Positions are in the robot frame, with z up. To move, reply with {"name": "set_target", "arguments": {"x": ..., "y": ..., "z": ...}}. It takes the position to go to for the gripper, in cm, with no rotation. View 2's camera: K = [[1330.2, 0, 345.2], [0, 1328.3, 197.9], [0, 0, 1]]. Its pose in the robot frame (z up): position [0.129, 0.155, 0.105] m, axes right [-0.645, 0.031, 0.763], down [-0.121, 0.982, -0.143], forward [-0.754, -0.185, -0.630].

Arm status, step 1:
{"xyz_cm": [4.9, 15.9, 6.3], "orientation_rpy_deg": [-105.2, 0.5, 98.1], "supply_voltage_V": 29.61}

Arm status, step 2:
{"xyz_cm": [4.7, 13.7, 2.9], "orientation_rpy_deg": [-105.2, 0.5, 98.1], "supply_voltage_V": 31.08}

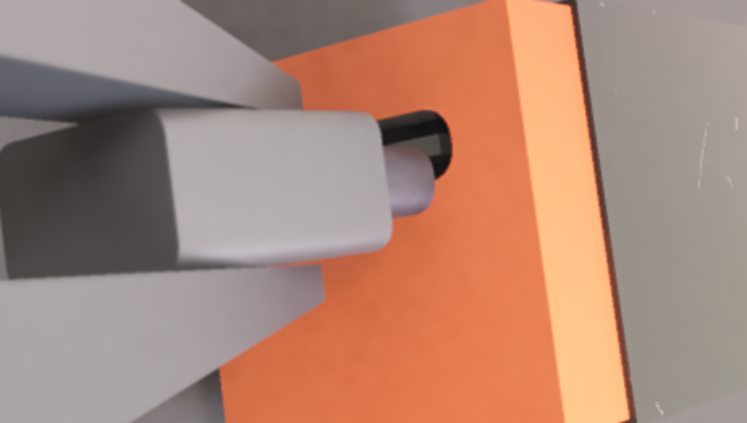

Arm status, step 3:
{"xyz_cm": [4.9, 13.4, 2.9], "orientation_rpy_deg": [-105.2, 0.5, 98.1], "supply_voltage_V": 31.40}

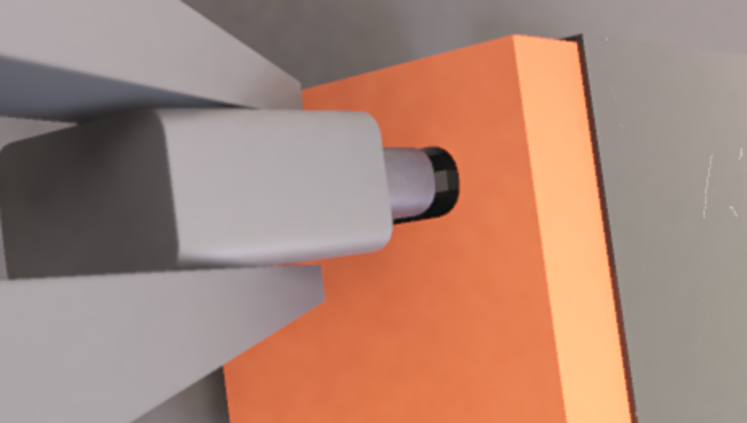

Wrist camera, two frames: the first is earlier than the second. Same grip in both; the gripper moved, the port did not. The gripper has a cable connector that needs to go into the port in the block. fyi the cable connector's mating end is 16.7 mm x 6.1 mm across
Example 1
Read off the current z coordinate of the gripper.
2.9 cm

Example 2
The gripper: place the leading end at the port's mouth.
{"name": "set_target", "arguments": {"x": 4.4, "y": 13.3, "z": 2.8}}

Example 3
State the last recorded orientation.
[-105.2, 0.5, 98.1]

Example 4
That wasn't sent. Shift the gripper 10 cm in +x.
{"name": "set_target", "arguments": {"x": 14.9, "y": 13.4, "z": 2.9}}
